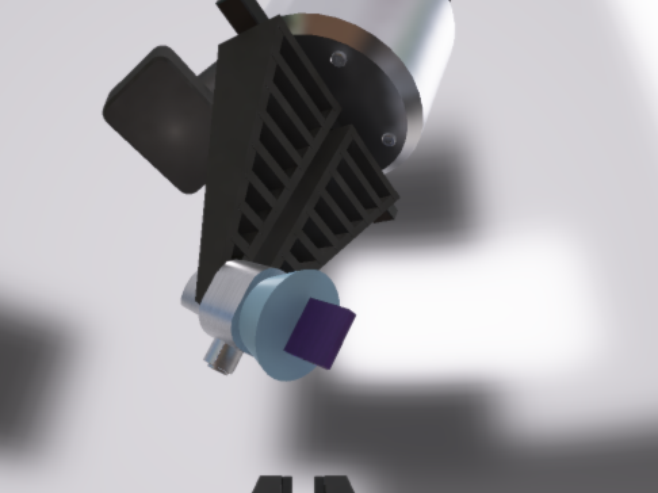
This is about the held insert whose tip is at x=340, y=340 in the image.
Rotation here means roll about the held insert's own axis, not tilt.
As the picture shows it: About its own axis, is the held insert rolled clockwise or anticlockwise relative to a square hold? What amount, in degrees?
11° anticlockwise
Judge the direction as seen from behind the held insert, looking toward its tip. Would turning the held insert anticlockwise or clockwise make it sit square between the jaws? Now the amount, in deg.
11° anticlockwise
